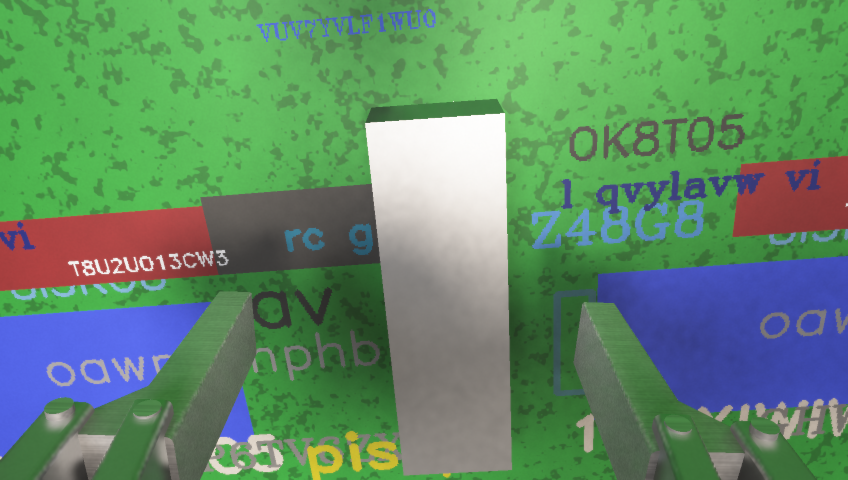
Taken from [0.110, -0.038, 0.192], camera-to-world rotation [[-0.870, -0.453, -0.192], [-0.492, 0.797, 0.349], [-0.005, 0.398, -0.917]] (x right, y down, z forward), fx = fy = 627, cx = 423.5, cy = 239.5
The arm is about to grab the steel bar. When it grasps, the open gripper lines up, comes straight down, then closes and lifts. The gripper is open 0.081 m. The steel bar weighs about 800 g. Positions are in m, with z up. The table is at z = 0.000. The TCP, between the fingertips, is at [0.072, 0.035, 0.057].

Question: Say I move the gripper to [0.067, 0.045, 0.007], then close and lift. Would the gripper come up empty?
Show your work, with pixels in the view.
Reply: Open fingertips: [292, 273] and [537, 280]
Their height above the table: 0.007 m
Way in: clear.
The fingers overlap it by 0.014 m from their tips.
Width at the pads: 0.039 m
Once gripped, the pads press on it about 5° from head-on.
Weight: about 800 g
Center of mass: [446, 301], 0.007 m horizontally from the middle of where it's gripped
The pads can hold that.
Answer: No
